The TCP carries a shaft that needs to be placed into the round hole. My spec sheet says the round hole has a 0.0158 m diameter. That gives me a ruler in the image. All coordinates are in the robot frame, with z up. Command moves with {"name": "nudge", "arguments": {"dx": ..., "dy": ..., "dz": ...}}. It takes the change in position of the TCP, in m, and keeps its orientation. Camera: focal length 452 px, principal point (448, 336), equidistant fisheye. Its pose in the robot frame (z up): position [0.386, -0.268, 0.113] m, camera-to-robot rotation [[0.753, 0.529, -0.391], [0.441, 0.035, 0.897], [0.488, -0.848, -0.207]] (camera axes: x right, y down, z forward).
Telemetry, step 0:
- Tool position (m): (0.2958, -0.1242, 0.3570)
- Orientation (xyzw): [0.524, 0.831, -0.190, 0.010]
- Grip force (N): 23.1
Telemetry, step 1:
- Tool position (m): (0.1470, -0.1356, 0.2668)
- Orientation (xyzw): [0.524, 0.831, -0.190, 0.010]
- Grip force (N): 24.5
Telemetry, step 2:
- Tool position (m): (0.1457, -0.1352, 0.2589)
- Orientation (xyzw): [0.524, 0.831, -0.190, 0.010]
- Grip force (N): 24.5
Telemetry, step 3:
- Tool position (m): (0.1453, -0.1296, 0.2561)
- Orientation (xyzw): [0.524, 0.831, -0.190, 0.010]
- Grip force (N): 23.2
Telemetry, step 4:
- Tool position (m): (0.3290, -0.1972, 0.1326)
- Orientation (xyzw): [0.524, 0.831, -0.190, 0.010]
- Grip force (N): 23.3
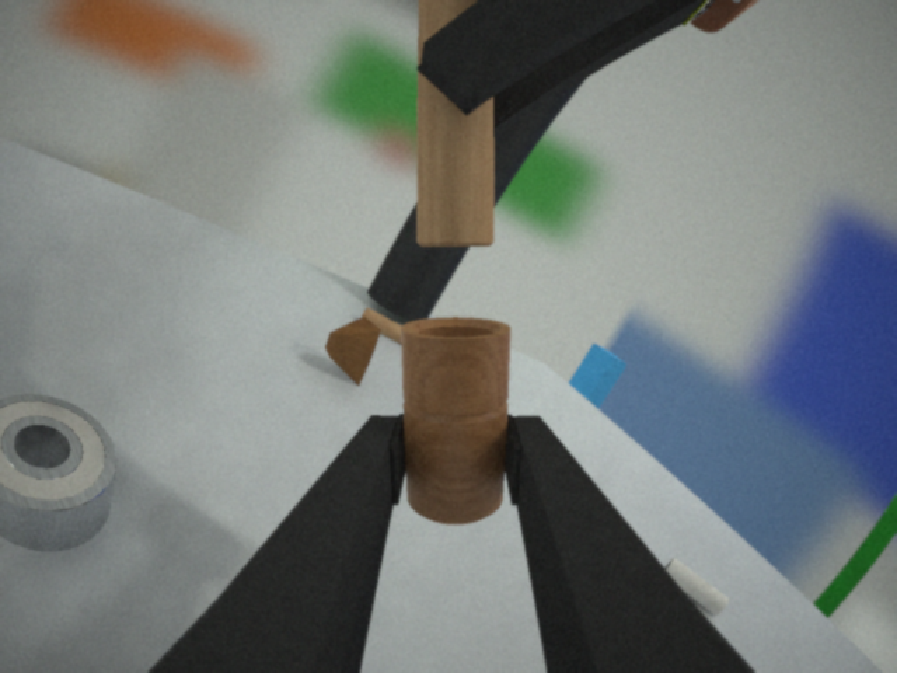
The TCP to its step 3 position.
{"name": "nudge", "arguments": {"dx": -0.1837, "dy": 0.0676, "dz": 0.1235}}
